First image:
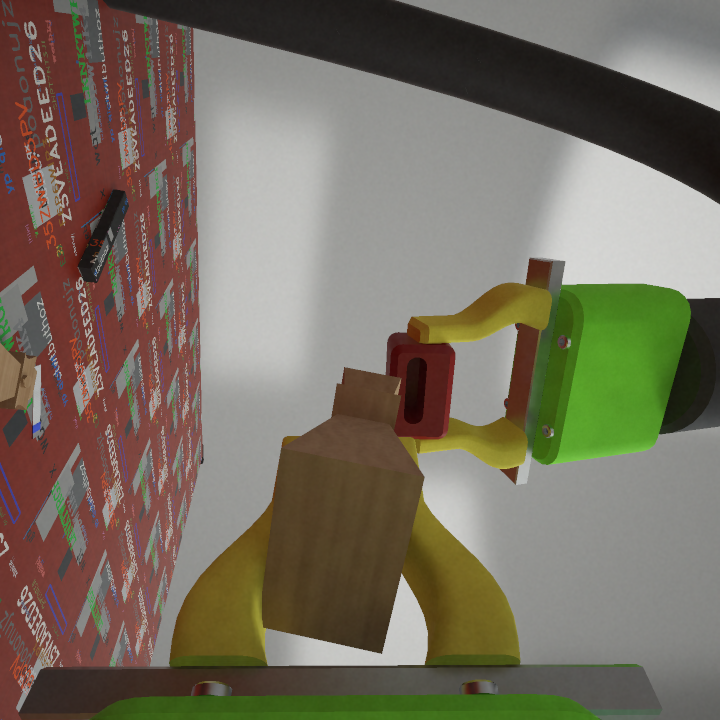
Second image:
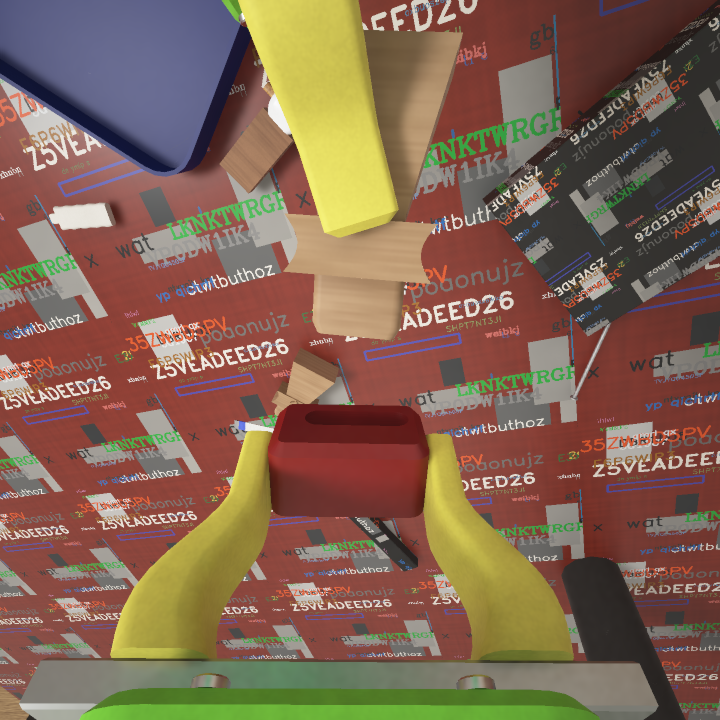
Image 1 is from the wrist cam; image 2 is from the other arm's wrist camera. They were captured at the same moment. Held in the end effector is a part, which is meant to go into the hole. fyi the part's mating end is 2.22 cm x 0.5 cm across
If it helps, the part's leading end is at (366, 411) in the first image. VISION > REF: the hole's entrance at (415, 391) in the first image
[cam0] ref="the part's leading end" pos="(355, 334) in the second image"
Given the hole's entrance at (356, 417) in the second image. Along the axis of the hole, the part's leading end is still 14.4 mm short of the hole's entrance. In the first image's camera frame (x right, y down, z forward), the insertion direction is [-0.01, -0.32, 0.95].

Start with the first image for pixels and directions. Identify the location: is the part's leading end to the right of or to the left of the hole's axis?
Left
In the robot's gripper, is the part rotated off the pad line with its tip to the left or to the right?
Right
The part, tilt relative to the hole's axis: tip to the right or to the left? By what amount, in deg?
Right, 6 deg
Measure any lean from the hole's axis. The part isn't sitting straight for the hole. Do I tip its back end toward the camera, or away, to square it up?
Away
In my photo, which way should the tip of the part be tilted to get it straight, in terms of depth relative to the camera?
Toward the camera
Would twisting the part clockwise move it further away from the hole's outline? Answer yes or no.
Yes
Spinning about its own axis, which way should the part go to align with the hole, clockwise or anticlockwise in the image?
It should go anticlockwise.
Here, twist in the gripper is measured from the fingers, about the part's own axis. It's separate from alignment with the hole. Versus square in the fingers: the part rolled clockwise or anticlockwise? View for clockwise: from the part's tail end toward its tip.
Clockwise
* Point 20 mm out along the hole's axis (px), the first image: (424, 418)
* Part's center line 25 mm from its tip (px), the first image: (357, 450)
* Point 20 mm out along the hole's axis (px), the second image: (359, 335)
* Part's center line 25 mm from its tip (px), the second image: (362, 231)
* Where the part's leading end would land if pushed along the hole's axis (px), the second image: (354, 386)
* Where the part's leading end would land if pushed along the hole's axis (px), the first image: (364, 392)
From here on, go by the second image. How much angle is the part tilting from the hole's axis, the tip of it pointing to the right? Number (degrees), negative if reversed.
-3
